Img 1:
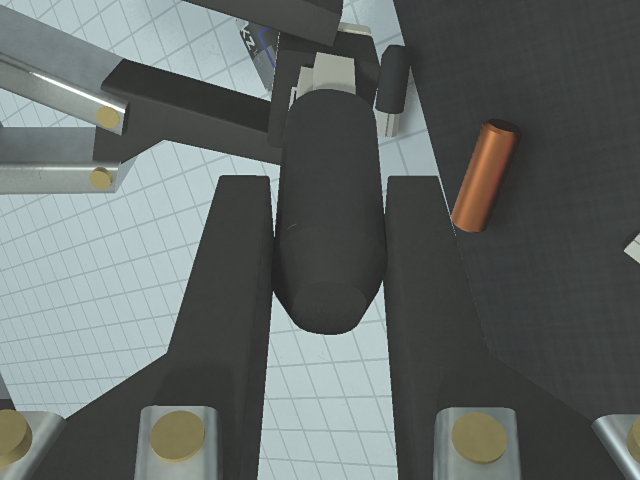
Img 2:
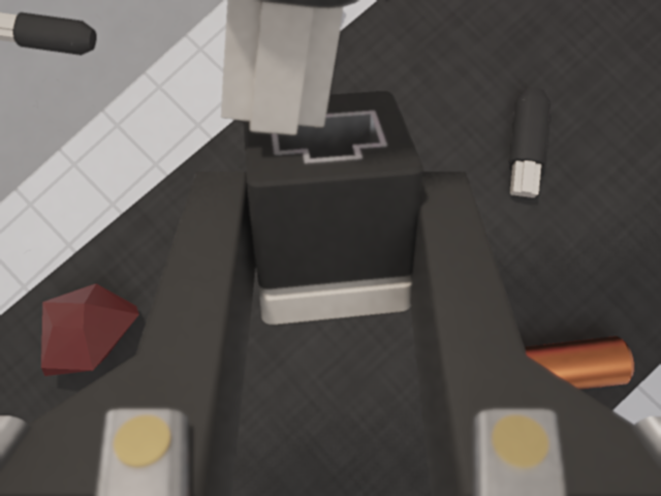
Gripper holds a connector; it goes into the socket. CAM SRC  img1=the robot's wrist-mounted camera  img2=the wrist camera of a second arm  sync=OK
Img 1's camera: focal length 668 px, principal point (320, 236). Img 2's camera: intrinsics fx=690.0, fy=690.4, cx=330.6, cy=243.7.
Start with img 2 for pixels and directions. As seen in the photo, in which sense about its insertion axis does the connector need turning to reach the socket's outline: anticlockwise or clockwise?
anticlockwise

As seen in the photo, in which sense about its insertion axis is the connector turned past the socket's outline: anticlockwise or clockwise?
clockwise

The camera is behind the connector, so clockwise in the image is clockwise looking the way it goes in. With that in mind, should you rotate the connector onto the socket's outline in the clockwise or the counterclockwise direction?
Rotate it in the counterclockwise direction.

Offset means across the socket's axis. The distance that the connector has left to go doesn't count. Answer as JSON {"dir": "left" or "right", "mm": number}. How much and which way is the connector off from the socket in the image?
{"dir": "left", "mm": 6.4}

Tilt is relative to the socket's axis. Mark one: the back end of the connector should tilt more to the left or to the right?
left

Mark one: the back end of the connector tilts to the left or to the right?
right

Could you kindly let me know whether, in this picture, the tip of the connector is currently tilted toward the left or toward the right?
The tip is tilted toward the left.
